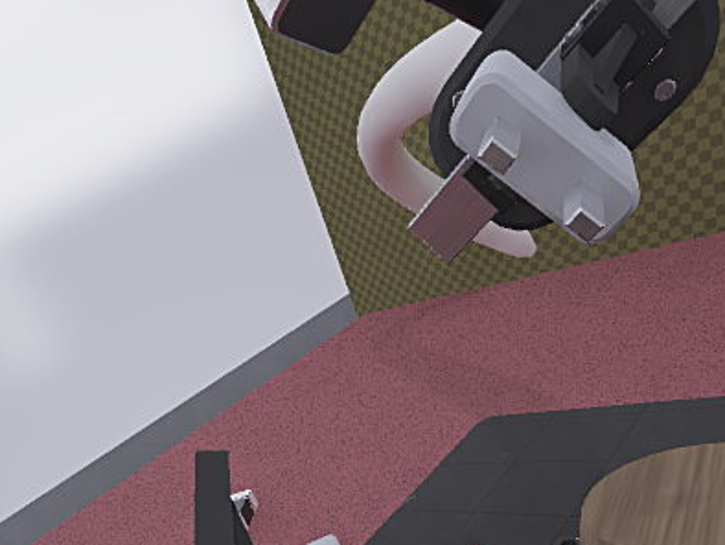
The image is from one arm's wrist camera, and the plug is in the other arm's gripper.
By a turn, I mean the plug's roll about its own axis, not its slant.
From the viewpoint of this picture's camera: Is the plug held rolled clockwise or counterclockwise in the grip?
counterclockwise
